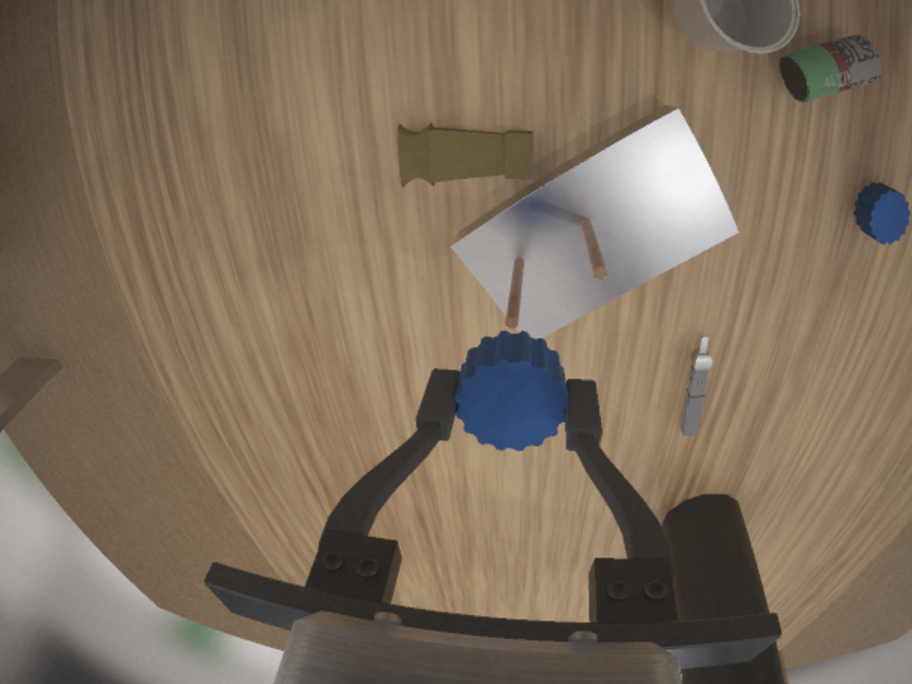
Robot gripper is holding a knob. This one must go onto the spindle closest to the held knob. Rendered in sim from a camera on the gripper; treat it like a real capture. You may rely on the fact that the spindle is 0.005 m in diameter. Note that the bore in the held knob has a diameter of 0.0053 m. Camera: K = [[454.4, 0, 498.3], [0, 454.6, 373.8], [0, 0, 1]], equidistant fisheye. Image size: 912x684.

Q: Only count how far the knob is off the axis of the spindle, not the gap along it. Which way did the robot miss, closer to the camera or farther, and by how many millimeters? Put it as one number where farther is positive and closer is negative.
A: +2 mm
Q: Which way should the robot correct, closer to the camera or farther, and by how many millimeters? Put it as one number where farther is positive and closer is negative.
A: -2 mm
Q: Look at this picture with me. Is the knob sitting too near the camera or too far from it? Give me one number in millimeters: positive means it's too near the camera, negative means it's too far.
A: -2 mm
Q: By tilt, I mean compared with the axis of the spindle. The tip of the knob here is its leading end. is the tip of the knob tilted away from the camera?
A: yes
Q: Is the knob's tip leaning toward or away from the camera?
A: It's leaning away from the camera.
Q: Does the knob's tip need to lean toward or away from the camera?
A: It needs to lean toward the camera.
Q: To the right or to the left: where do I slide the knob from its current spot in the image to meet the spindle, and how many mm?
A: To the left, 2 mm
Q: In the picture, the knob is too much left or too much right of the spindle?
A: Too much right
